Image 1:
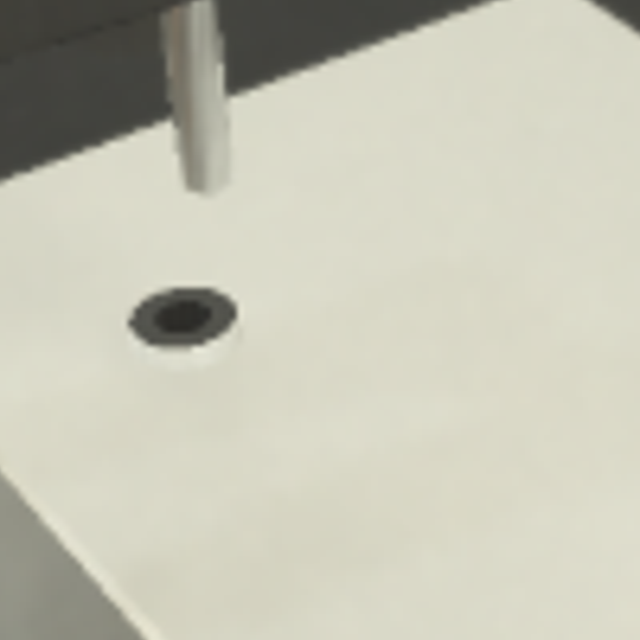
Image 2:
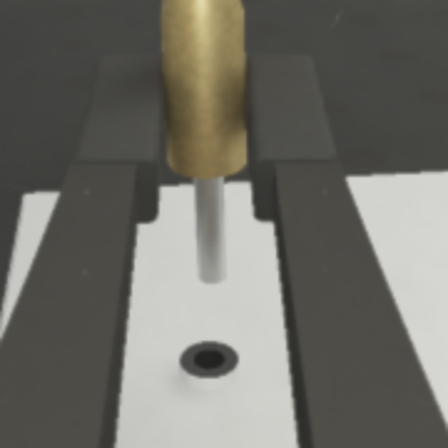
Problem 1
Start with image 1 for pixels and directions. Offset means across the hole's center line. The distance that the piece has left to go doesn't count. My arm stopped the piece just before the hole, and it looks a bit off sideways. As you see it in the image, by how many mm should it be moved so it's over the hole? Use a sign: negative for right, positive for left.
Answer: +3 mm
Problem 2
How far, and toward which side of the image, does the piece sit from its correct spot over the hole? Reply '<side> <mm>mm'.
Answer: right 3mm
